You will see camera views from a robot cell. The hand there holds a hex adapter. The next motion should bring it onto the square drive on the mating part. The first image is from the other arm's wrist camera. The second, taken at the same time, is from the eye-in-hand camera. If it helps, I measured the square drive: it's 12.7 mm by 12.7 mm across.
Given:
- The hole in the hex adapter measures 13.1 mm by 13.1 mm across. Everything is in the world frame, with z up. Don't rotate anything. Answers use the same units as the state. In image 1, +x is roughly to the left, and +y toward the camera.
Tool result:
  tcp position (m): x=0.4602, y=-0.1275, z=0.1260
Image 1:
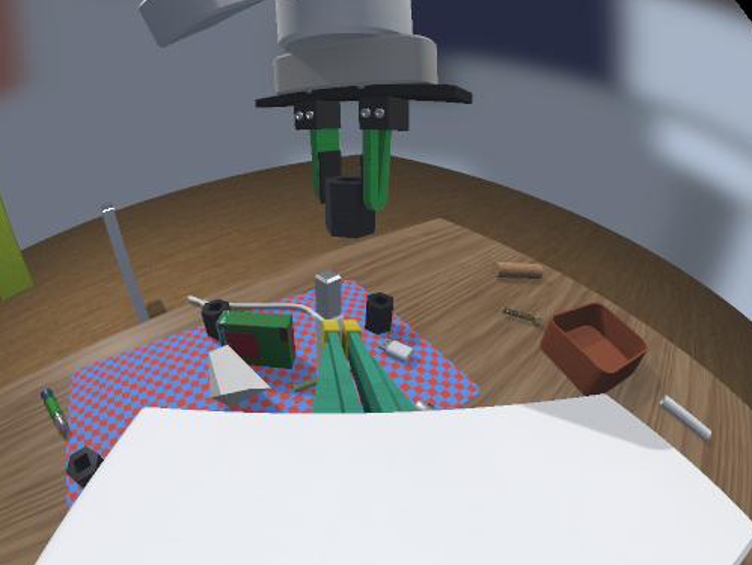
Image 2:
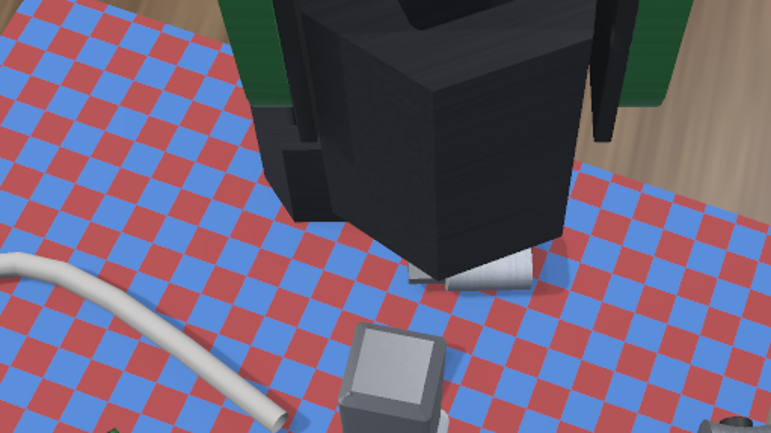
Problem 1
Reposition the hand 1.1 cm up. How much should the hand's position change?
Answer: x=0.0000, y=0.0000, z=0.0110
